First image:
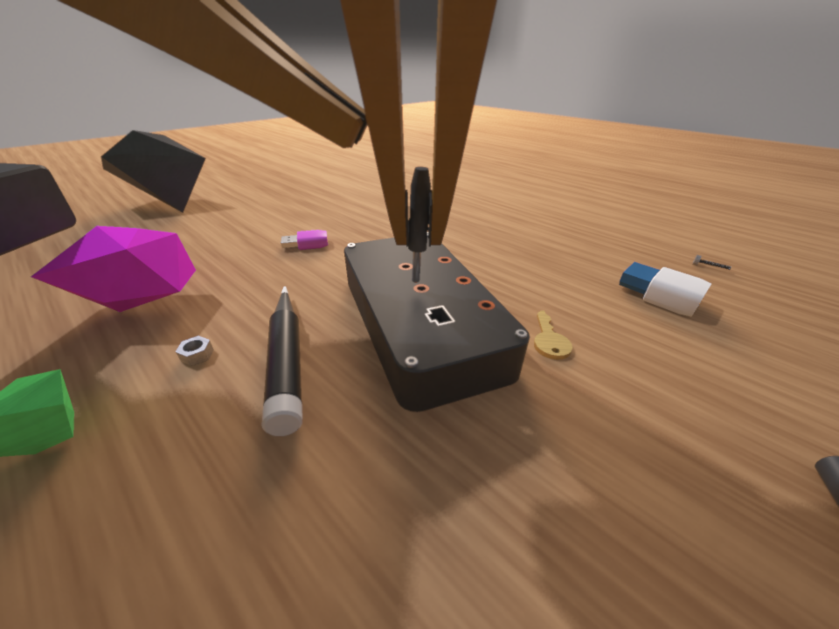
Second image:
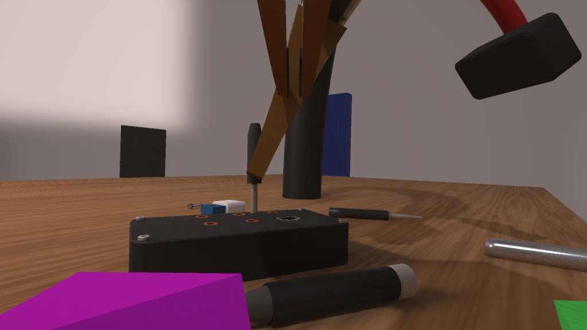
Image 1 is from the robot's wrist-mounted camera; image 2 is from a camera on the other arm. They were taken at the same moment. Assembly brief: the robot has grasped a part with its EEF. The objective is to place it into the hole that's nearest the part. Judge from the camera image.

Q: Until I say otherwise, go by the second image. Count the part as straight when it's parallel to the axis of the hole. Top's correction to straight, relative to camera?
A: 2° toward the camera.

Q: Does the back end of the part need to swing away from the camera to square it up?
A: No

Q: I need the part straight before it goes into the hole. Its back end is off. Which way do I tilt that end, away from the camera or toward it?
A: Toward the camera.

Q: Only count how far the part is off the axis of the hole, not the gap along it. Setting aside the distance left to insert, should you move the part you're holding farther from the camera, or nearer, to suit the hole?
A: Farther

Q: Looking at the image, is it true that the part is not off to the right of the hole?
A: No
